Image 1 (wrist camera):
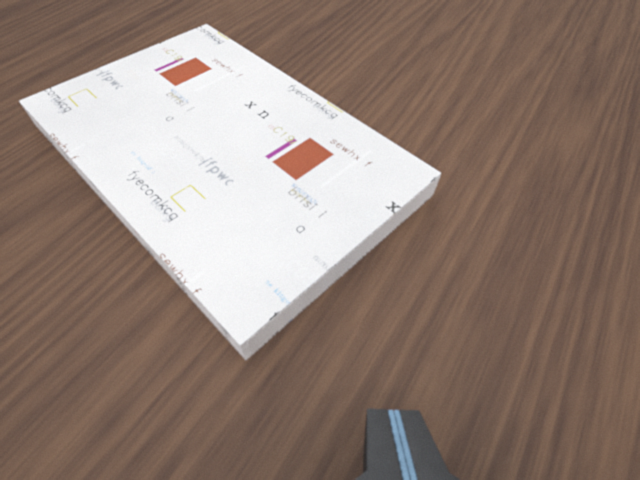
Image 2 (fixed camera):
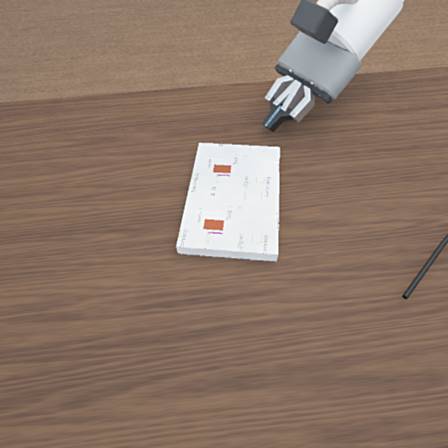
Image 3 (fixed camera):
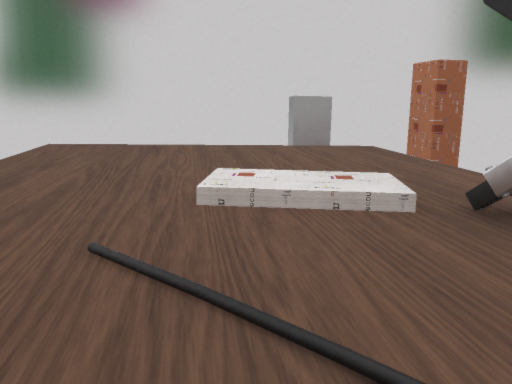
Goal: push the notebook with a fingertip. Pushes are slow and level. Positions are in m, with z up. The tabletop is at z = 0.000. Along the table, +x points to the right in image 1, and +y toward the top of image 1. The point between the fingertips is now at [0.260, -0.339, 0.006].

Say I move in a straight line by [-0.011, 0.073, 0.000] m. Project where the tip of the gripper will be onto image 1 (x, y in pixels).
[340, 206]

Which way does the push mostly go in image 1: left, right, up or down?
up

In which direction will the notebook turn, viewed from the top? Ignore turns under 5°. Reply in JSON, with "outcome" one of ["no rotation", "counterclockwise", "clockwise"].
{"outcome": "counterclockwise"}

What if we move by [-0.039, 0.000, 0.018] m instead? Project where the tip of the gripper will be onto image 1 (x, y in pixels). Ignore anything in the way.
[221, 414]

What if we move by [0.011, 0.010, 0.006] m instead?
[433, 384]
